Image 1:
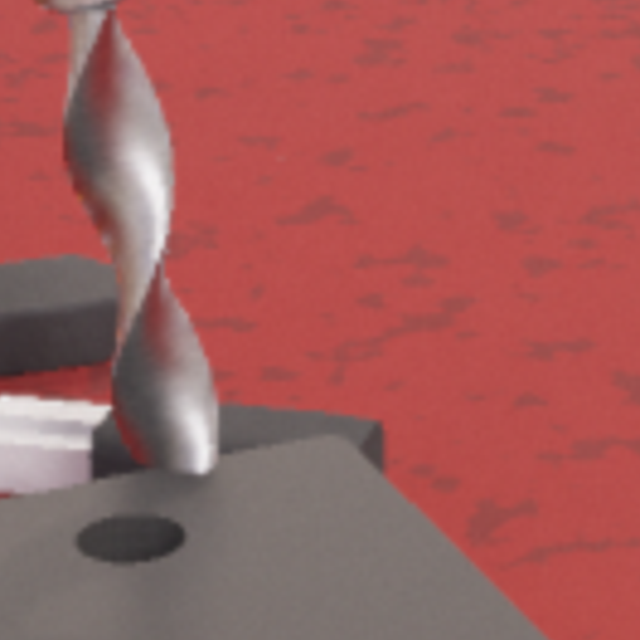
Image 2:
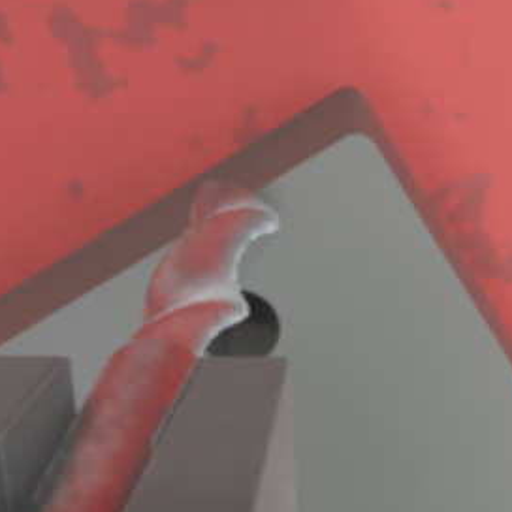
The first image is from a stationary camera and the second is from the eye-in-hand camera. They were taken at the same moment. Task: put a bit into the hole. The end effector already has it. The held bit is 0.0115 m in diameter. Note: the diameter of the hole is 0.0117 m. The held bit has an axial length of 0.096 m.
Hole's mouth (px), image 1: (130, 538)
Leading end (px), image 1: (174, 459)
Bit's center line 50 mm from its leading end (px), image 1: (93, 23)
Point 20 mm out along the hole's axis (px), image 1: (119, 362)
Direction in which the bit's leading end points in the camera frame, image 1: [0.16, 0.91, 0.39]
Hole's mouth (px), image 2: (238, 328)
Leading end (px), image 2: (239, 206)
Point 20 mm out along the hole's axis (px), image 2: (234, 393)
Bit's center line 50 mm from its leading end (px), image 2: (165, 375)
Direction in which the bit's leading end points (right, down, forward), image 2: [-0.01, -0.50, 0.87]
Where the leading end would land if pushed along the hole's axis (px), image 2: (239, 204)
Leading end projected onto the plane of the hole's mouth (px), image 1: (175, 466)
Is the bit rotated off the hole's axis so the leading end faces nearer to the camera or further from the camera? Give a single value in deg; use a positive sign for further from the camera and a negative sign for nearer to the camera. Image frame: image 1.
-1
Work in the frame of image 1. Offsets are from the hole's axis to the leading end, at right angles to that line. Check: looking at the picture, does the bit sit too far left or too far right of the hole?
Too far right
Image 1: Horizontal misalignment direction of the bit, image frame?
right
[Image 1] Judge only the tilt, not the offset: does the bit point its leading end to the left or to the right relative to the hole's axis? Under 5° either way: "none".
Right
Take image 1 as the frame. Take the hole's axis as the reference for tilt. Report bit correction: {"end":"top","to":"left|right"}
{"end":"top","to":"right"}
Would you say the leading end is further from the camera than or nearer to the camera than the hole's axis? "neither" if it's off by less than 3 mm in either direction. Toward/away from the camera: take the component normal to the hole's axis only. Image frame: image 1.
Further
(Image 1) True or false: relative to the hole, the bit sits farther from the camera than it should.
True
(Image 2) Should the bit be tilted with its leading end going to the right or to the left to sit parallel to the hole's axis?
Left
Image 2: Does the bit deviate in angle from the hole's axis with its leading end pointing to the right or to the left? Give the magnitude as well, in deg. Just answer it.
Right, 7°
